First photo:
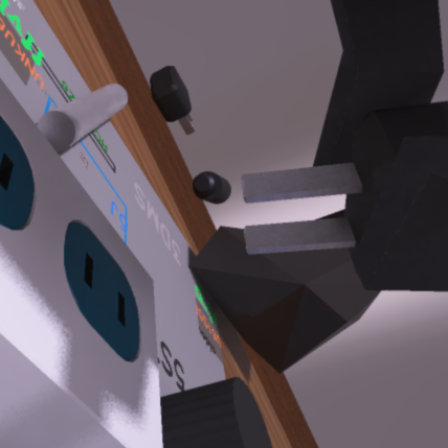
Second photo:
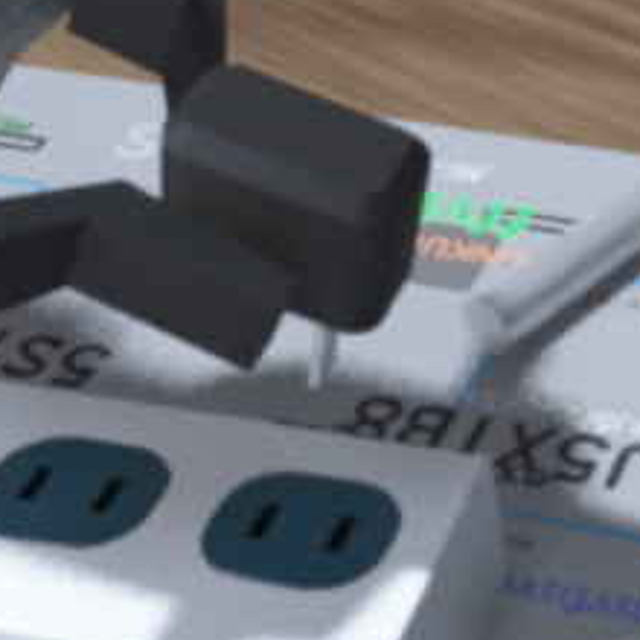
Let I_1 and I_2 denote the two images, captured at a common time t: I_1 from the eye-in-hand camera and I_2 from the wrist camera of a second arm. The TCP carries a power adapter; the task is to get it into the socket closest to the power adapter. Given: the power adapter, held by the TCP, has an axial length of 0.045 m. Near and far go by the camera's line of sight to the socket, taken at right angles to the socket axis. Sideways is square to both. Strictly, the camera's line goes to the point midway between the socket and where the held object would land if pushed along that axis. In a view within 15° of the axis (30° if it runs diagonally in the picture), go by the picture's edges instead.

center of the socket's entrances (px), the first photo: [105, 289]
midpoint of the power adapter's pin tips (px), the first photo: [243, 215]
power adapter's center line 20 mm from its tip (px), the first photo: [362, 204]
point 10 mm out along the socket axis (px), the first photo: [151, 273]
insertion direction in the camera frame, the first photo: [-0.85, 0.36, 0.38]
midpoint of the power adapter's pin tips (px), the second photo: [279, 358]
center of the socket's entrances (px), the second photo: [302, 527]
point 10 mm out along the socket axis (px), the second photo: [288, 481]
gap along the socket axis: 29 mm
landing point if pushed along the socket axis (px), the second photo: [318, 500]
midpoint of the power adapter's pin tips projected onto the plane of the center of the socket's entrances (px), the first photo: [106, 267]
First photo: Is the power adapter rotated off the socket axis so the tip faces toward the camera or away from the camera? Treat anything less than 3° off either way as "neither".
toward
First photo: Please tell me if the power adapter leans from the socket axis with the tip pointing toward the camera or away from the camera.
toward
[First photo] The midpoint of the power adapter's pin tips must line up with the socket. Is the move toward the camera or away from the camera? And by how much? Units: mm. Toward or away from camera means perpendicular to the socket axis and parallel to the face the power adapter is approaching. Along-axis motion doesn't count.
toward, 4 mm
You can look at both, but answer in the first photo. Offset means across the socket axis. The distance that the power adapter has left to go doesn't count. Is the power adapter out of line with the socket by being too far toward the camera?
No
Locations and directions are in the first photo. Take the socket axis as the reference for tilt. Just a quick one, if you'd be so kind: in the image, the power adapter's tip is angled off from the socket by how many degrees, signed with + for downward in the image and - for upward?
-16°
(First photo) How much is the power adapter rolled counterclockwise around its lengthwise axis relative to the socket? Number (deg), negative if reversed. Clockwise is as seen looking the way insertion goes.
0
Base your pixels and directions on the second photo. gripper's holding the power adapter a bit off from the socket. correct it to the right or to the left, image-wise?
to the left
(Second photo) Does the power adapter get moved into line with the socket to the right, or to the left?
left
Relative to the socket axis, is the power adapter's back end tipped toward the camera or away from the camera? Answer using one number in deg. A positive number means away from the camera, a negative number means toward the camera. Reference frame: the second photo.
-14
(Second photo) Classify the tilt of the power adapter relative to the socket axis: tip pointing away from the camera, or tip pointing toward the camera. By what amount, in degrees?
away, 14°
